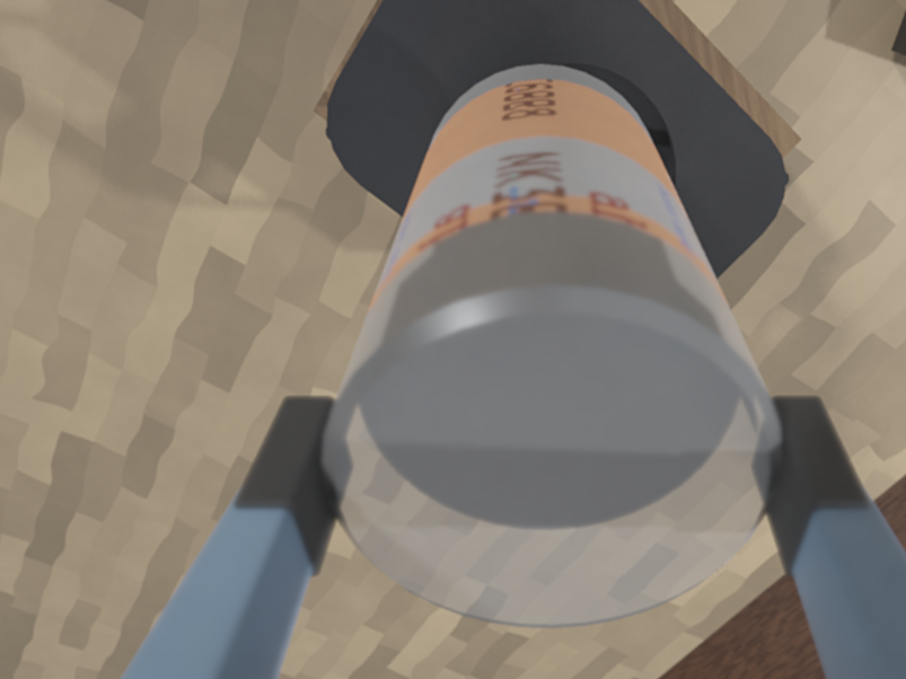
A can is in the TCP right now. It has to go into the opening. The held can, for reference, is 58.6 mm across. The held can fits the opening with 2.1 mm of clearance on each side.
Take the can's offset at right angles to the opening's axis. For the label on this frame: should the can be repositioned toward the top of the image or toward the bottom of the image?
Bottom
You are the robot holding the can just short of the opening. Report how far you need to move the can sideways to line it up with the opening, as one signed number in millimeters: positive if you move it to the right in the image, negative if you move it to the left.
+8.0 mm
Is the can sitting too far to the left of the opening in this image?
Yes
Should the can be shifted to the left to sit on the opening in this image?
No
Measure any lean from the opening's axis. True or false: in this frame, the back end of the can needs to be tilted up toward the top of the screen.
True
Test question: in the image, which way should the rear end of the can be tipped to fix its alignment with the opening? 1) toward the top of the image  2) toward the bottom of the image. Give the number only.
1
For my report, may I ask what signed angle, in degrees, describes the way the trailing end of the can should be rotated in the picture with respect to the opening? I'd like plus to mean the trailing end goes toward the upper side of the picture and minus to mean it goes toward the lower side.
+4.8°
